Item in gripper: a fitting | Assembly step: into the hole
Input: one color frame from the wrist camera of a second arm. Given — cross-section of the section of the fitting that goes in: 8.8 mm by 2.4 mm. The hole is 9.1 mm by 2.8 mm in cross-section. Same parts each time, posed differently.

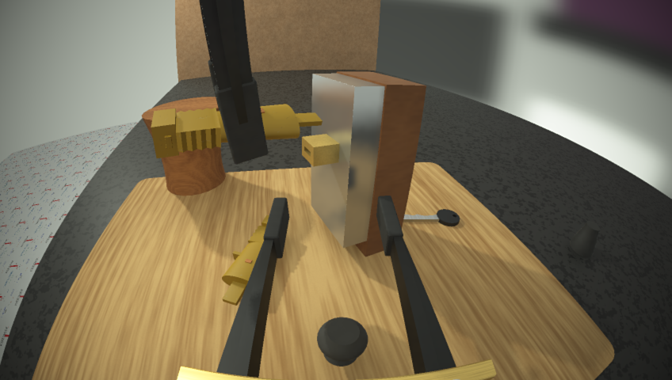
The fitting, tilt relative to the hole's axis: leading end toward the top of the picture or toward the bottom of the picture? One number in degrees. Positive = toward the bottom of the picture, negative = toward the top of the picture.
2
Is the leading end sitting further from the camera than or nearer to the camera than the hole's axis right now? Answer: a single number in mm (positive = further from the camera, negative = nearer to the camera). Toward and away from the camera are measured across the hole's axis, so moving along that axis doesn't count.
-21.6
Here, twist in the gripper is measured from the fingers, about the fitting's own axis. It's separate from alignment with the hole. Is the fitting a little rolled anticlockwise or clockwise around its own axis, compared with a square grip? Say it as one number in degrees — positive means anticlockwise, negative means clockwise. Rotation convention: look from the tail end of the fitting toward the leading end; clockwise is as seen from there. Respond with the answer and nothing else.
0
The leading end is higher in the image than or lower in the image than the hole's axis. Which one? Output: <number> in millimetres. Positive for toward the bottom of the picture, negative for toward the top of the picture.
-15.5
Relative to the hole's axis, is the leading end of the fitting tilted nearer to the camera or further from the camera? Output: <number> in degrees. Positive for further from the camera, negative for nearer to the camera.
3
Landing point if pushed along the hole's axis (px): (319, 118)

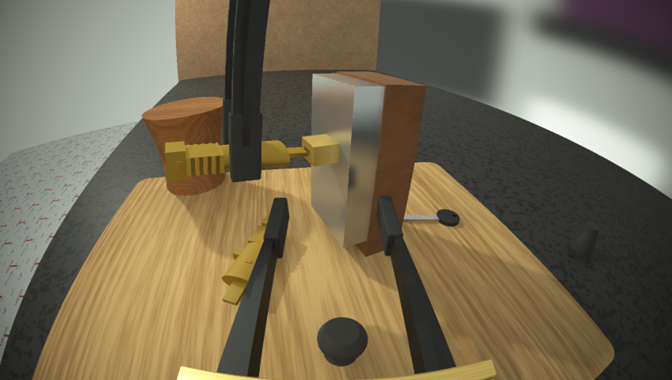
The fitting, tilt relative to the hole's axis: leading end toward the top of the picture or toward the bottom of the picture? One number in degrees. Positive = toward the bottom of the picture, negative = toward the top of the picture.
5
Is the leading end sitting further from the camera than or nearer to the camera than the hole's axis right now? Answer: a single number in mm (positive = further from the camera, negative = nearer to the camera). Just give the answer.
2.2
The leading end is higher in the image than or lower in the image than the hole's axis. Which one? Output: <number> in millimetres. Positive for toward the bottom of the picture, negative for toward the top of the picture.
0.1
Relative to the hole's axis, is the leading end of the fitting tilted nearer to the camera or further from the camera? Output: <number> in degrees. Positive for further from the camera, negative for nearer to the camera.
8
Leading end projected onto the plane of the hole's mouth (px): (306, 151)

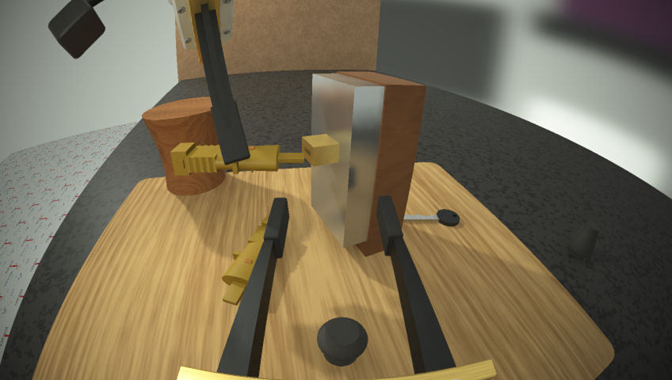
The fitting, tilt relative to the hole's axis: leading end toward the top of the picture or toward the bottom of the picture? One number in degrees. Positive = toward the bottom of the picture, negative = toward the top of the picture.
9
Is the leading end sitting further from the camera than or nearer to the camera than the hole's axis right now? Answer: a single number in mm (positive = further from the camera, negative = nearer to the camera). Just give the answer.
-1.3
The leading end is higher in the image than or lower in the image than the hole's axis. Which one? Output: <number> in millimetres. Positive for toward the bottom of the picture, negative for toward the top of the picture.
3.2
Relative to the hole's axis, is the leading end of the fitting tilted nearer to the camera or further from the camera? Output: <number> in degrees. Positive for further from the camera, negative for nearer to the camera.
-19
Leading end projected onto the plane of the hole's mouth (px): (309, 157)

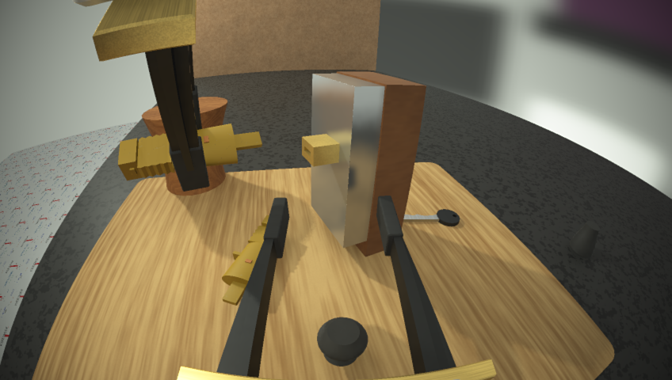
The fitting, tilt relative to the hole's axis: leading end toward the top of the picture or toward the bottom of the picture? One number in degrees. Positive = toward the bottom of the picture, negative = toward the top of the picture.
1
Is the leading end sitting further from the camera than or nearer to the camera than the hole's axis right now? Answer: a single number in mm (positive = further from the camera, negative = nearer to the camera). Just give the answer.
1.4
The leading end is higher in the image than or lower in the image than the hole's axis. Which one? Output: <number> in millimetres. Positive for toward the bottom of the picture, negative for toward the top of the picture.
-9.9
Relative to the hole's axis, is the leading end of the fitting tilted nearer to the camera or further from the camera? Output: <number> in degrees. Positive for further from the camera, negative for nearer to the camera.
0
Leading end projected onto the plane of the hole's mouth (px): (304, 133)

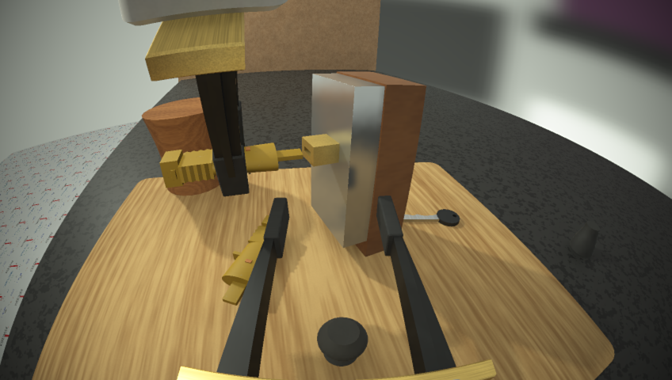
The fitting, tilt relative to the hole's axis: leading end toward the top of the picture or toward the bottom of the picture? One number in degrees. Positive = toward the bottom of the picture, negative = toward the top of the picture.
3
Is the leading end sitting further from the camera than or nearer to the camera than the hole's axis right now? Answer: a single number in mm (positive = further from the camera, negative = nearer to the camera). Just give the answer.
-2.0
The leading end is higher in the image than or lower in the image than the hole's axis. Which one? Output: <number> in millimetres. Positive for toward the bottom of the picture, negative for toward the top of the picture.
0.8
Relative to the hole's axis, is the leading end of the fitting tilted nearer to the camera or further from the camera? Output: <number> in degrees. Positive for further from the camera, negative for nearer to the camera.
-8
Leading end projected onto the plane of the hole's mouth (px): (308, 152)
